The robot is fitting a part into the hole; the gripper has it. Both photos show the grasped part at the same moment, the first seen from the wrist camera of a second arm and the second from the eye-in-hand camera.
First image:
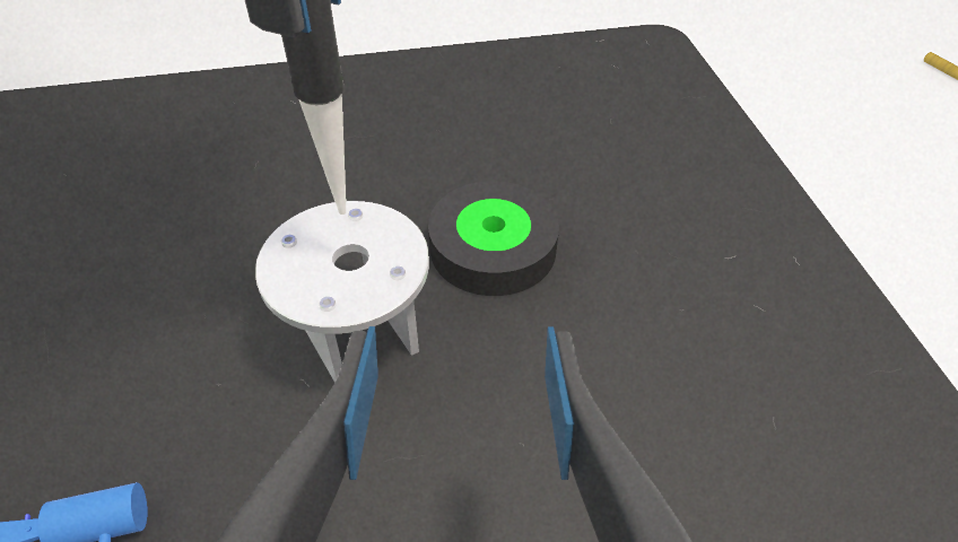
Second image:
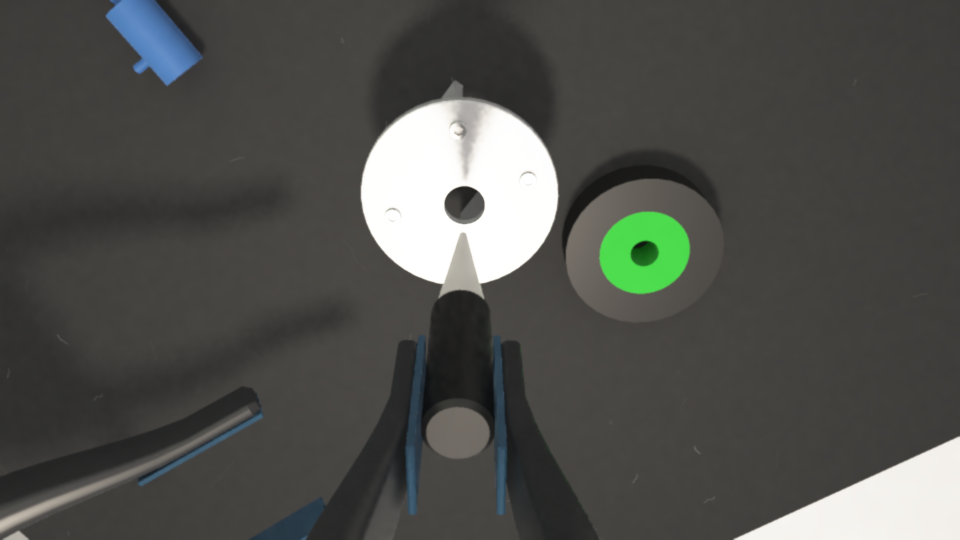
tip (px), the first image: (342, 212)
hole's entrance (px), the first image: (350, 257)
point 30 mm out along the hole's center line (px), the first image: (336, 184)
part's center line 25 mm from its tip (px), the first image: (329, 143)
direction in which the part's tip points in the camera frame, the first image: [0.00, 0.67, 0.74]
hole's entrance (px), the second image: (464, 205)
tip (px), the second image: (463, 235)
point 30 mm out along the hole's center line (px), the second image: (463, 251)
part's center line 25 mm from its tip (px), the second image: (461, 279)
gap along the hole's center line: 20 mm
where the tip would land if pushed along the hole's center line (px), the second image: (463, 206)
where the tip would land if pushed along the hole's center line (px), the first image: (351, 258)
